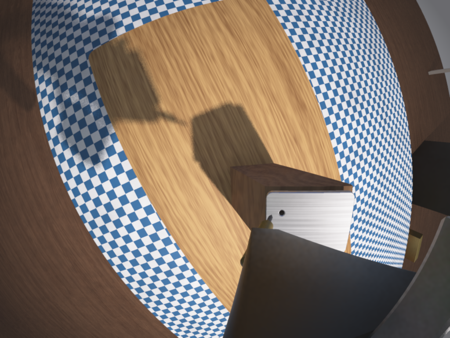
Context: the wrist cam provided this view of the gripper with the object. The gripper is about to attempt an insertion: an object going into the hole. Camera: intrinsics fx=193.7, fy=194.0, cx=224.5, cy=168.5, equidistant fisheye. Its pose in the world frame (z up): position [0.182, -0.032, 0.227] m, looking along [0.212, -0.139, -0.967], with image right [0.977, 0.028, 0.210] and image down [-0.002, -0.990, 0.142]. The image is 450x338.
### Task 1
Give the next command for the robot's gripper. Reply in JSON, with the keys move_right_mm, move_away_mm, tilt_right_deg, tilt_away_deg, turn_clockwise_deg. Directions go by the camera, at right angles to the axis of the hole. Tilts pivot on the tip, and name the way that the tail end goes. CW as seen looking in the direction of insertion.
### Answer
{"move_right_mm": 6.6, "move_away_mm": 1.2, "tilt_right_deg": 6, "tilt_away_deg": -1, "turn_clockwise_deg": 0}

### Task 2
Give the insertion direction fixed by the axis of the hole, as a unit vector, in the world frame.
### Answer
[0.48, 0.04, -0.88]

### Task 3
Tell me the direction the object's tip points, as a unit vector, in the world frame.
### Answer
[0.57, 0.06, -0.82]

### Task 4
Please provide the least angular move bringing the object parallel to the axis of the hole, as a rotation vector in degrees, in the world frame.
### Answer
[-1, 6, 0]

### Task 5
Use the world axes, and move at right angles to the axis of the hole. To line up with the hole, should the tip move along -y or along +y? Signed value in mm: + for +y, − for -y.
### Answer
-1
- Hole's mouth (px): (281, 213)
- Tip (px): (271, 214)
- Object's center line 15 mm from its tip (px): (267, 225)
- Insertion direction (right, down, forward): [0.29, -0.16, 0.94]
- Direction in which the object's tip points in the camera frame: [0.39, -0.18, 0.91]
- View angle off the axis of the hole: 22.3 deg
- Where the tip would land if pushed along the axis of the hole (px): (272, 210)
